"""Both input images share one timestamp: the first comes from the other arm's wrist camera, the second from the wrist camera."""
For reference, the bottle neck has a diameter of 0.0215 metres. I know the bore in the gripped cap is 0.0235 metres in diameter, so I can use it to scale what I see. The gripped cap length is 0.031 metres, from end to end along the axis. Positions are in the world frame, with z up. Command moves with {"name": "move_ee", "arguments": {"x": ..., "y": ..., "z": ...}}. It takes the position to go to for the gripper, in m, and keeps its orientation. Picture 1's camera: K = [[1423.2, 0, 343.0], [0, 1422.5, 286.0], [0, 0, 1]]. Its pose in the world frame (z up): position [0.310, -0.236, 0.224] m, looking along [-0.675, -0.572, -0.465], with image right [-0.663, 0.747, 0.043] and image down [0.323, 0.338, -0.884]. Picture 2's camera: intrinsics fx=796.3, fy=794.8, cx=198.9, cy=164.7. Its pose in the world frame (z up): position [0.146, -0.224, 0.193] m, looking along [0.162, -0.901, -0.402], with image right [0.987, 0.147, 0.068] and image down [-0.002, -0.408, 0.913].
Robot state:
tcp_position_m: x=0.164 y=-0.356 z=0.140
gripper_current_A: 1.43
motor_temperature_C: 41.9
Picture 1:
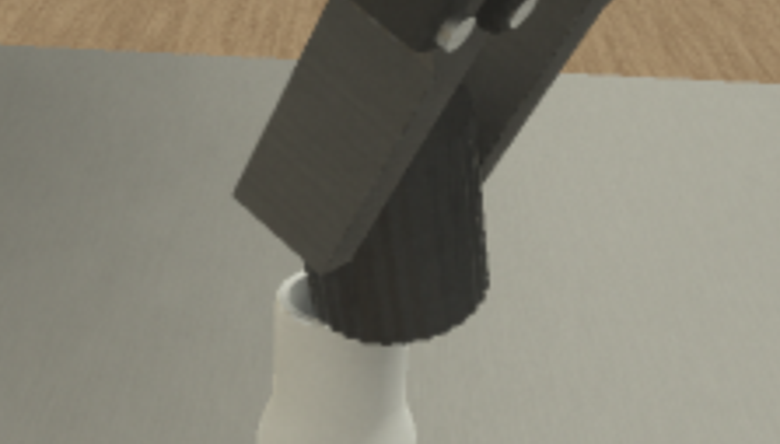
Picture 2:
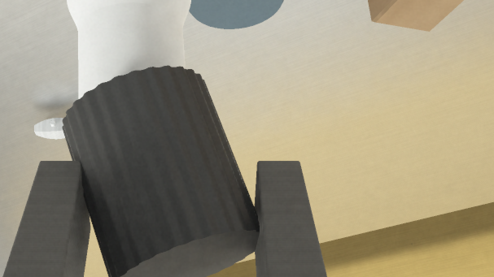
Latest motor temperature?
41.9 C
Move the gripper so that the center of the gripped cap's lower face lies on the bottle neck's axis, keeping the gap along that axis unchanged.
{"name": "move_ee", "arguments": {"x": 0.165, "y": -0.366, "z": 0.140}}
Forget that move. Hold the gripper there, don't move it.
{"name": "move_ee", "arguments": {"x": 0.164, "y": -0.356, "z": 0.140}}
